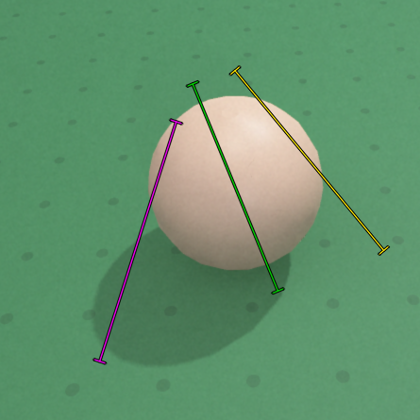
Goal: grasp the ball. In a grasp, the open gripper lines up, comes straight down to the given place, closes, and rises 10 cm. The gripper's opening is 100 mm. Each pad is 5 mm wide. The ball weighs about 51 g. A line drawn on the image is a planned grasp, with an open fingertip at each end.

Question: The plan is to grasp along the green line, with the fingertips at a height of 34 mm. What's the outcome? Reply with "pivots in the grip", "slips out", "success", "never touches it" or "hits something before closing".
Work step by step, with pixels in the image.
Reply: Open fingertips: (192, 83) and (277, 290)
Way in: clear.
The fingers overlap it by 21 mm from their tips.
Width at the pads: 51 mm
Once gripped, the pads press on it about 10° from head-on.
Weight: about 51 g
Center of mass: (236, 183), 3 mm horizontally from the middle of where it's gripped
The pads can hold that.
Answer: success
